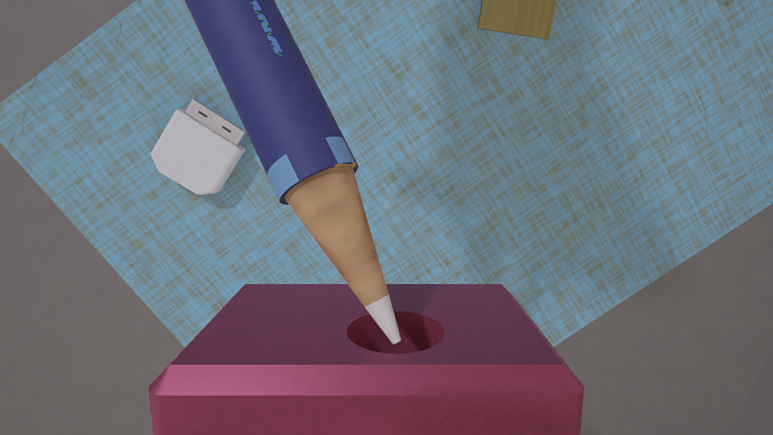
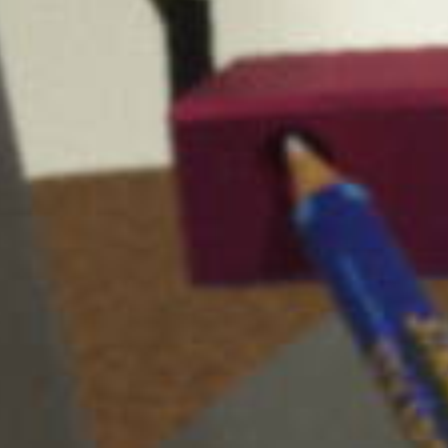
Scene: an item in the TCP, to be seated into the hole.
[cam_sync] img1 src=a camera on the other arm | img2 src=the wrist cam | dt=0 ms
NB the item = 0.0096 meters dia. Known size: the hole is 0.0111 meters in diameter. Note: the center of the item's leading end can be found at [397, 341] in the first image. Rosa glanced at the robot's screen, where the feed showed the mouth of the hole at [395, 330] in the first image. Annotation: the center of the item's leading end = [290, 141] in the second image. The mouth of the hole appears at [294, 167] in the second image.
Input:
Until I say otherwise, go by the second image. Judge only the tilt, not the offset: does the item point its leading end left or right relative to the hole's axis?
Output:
left
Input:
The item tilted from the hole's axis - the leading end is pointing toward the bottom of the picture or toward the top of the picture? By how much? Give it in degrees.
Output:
up, 17.6 degrees
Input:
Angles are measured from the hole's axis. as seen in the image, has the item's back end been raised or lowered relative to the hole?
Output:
it's been lowered.
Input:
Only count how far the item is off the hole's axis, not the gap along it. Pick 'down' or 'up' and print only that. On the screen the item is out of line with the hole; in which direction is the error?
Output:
up
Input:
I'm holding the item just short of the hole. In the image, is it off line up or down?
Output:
up
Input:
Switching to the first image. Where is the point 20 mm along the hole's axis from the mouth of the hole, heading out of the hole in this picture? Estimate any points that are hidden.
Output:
[396, 152]
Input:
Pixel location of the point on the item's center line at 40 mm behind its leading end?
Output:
[244, 30]
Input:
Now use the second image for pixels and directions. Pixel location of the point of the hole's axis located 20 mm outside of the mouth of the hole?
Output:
[257, 212]
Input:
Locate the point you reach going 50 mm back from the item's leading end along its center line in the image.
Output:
[419, 368]
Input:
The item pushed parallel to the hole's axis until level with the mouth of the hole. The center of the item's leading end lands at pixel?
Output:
[291, 140]
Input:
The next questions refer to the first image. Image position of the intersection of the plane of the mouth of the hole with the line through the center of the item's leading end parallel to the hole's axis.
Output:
[396, 345]
